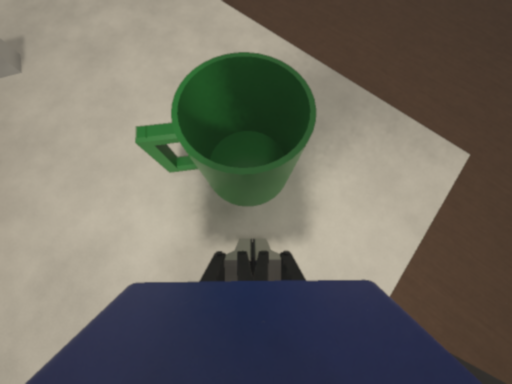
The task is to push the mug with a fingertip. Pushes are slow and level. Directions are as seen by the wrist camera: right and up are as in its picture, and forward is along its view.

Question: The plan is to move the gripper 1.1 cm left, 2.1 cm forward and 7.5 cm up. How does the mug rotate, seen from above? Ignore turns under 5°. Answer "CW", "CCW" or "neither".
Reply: neither

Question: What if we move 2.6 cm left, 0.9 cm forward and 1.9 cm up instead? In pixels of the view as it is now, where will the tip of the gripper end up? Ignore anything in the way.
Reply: (222, 224)

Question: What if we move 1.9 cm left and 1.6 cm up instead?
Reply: (229, 230)
